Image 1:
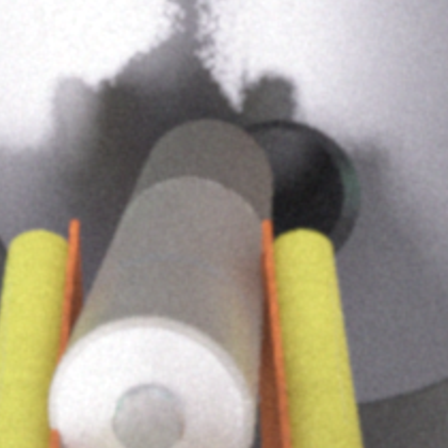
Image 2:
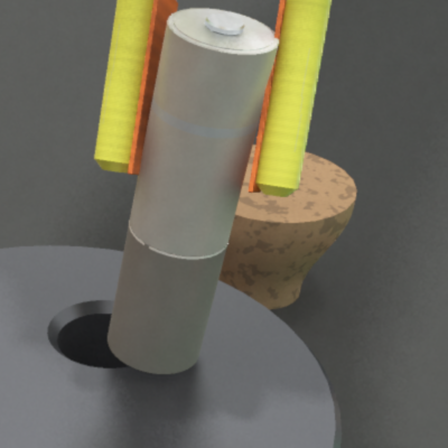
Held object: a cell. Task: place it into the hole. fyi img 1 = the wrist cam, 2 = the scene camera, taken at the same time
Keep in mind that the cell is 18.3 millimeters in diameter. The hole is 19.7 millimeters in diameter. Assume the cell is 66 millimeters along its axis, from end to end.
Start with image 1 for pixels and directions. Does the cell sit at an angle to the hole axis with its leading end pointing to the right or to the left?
Right
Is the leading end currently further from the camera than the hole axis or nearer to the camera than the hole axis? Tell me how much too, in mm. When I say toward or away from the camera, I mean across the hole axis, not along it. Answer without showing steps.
5.0 mm nearer
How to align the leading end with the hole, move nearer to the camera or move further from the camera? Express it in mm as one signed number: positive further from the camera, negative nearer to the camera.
5.0
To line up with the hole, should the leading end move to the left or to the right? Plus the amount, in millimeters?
9.4 mm right
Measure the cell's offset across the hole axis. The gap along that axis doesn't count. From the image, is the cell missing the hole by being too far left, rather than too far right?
Yes
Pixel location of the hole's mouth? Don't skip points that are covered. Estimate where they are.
(278, 199)
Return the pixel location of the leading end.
(208, 181)
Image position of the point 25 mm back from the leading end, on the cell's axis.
(192, 246)
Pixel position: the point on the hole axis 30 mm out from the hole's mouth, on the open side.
(302, 283)
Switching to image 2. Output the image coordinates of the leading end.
(153, 346)
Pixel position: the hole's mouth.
(106, 332)
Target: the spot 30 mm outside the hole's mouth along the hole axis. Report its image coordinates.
(113, 200)
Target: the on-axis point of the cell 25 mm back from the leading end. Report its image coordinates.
(177, 238)
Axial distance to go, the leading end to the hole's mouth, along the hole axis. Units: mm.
1.1 mm
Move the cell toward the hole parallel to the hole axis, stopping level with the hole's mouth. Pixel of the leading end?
(152, 350)
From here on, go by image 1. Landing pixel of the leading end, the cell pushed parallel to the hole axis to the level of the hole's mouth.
(208, 178)
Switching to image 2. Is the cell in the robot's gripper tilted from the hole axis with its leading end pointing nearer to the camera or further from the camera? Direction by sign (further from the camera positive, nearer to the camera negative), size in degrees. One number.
1.1
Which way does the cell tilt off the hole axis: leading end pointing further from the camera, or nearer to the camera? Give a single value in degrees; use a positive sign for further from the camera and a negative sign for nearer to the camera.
1.1
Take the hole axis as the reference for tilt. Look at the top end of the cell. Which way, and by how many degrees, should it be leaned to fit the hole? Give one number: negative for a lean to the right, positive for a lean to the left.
+6.3°
